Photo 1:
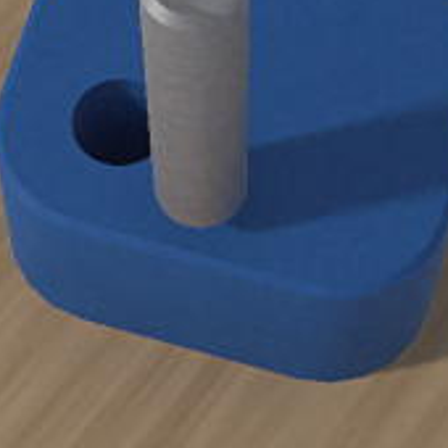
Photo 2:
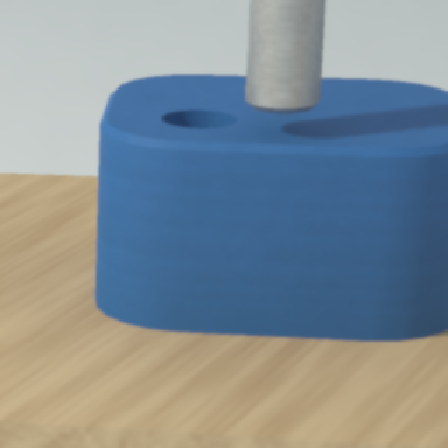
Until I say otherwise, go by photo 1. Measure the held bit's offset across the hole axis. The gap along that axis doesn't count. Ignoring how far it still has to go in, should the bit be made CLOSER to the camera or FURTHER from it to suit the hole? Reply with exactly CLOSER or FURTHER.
FURTHER
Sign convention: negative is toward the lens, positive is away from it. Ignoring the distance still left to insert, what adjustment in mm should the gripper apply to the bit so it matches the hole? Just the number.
8.1
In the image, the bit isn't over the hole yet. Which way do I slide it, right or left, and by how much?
Left, 6.9 mm
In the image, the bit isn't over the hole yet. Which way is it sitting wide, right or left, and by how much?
Right, 6.9 mm
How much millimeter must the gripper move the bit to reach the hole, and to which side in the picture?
6.9 mm to the left
